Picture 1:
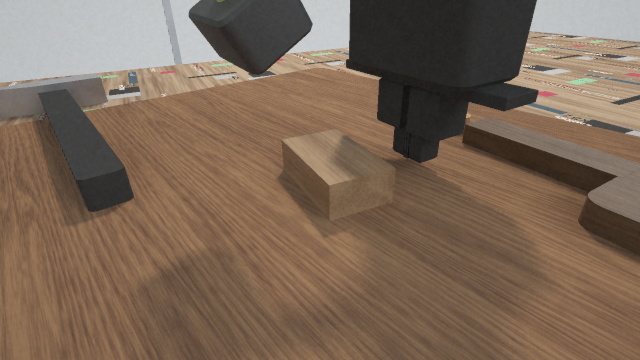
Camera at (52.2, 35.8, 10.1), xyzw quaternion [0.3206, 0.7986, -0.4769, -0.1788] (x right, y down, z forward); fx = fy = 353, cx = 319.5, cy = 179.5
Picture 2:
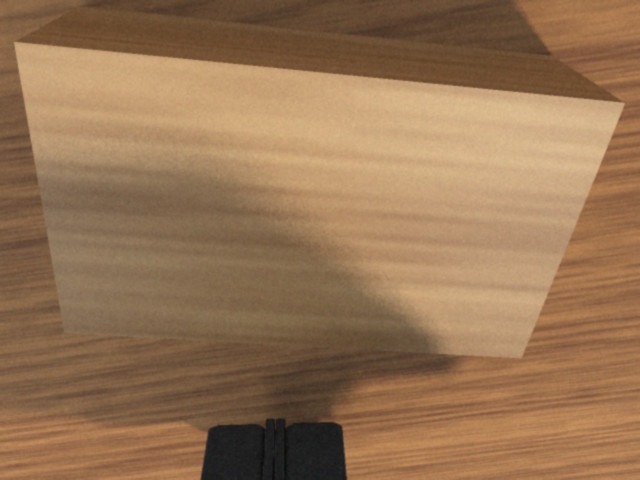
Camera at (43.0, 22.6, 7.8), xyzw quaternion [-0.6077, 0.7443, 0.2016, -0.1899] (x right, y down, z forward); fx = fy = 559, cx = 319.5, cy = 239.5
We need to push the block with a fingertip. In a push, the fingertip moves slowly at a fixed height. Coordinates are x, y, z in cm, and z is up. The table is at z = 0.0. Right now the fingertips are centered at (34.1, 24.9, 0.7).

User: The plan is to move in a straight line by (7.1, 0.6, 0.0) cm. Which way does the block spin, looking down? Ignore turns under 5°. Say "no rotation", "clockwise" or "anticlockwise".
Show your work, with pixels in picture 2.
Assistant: The push goes from (277, 444) to (102, 103).
In picture 2, it goes mostly up.
The center of mass is at (313, 191). Projected to the push's height, it's at (312, 180).
The push's line passes left of the center of mass.
Pushing up, left of the center of mass, turns it clockwise.
Answer: clockwise
